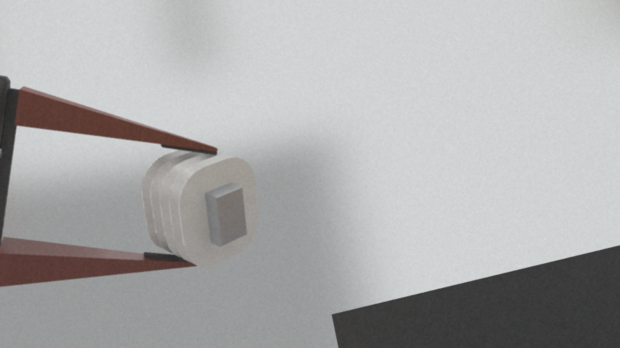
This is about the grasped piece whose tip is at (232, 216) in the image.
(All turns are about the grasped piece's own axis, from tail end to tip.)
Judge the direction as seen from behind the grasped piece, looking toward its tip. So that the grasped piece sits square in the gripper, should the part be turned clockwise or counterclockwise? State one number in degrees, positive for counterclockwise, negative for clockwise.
20
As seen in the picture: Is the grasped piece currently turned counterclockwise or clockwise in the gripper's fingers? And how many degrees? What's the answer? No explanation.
counterclockwise, 20°
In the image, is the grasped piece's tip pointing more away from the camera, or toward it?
toward
